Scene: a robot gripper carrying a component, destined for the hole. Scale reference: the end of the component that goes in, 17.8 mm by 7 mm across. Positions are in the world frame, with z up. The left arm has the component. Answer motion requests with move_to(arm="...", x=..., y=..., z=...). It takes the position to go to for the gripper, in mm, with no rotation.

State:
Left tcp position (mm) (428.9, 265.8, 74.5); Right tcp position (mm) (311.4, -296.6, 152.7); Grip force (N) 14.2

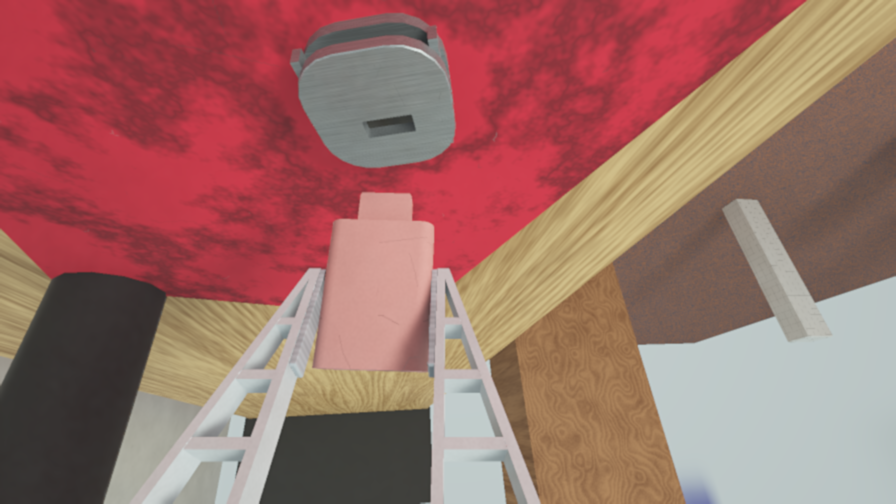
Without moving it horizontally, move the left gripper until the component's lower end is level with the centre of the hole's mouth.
move_to(arm="left", x=428.9, y=265.8, z=46.1)

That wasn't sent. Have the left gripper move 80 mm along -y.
move_to(arm="left", x=428.9, y=185.8, z=74.5)
